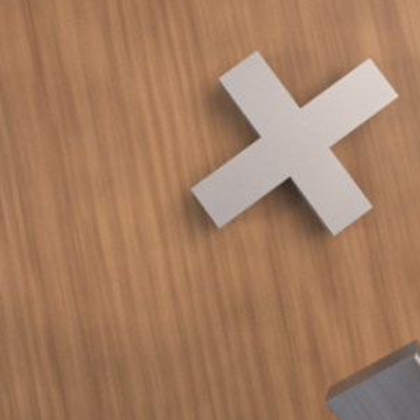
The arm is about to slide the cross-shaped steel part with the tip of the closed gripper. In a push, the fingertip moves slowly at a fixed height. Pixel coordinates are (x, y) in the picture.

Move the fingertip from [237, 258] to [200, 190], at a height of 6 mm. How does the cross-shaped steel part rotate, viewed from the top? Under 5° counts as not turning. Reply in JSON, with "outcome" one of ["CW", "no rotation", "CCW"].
{"outcome": "CW"}
